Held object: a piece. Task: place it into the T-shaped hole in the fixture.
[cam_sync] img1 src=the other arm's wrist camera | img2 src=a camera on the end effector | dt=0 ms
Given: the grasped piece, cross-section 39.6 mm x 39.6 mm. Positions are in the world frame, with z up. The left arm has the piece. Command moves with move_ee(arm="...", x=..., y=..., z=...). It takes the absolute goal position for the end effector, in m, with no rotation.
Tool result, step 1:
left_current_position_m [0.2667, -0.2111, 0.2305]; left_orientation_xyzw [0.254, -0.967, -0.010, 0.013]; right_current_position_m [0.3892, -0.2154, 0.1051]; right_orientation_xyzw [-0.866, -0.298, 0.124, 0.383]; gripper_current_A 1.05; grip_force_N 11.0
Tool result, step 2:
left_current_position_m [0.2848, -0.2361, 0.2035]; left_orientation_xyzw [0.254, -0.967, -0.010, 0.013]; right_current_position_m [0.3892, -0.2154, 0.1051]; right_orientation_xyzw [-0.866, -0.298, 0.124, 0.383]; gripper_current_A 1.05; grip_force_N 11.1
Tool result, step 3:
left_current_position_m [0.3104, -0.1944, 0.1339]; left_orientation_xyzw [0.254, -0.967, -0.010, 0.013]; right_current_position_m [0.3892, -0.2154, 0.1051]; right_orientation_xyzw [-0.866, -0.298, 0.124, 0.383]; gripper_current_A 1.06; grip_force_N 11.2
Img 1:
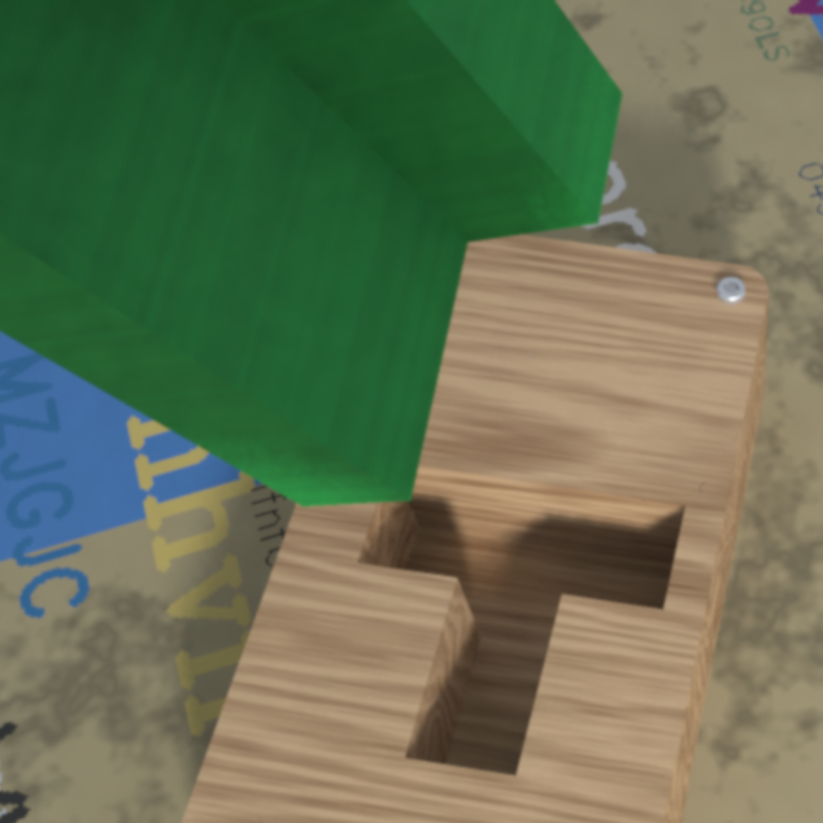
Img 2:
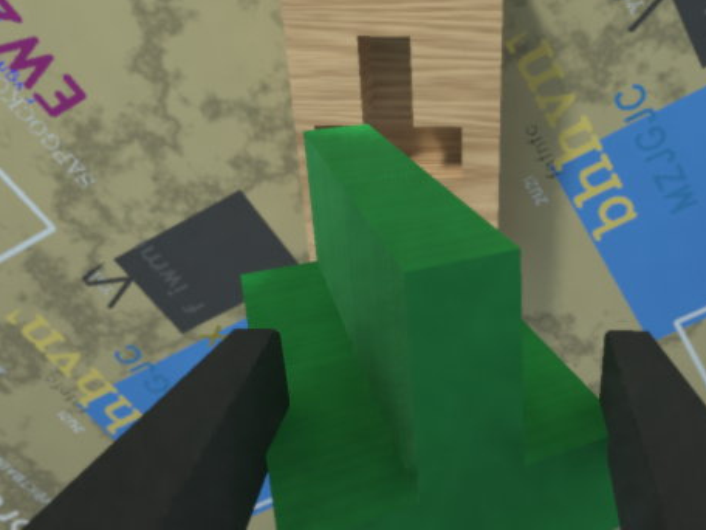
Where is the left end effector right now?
[0.3104, -0.1944, 0.1339]

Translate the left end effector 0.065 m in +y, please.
move_ee(arm="left", x=0.3104, y=-0.1294, z=0.1339)
